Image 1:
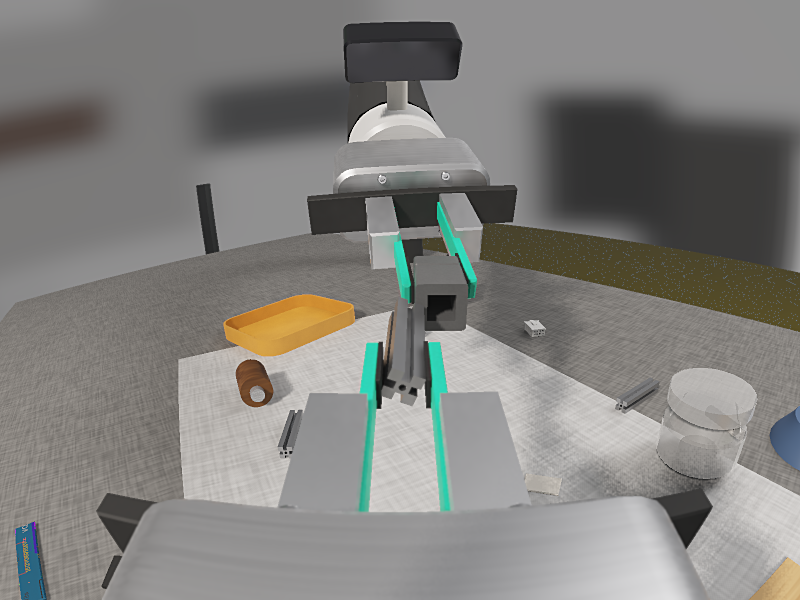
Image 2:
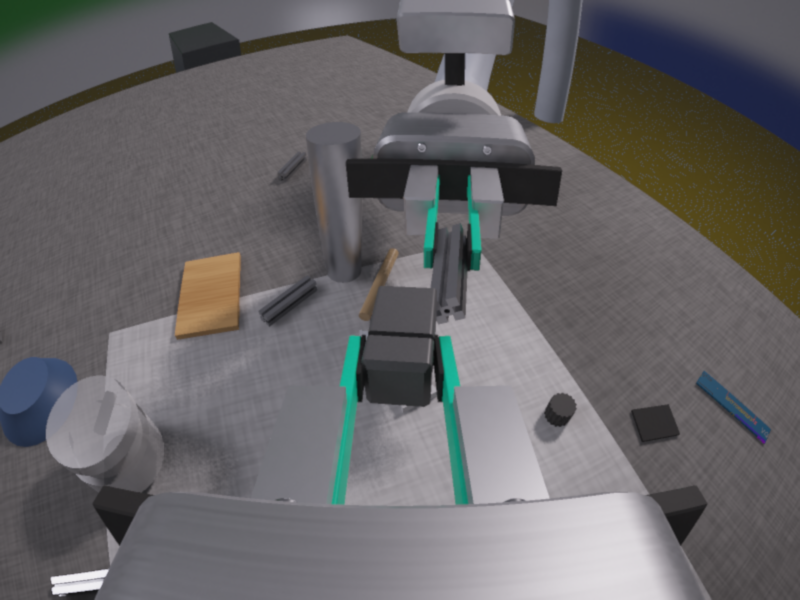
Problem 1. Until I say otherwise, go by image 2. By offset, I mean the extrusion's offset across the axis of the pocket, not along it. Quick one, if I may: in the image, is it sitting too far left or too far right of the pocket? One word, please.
right
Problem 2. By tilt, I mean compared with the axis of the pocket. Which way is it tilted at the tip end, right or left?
left
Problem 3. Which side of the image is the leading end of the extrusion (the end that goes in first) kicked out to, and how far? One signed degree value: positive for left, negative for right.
2°
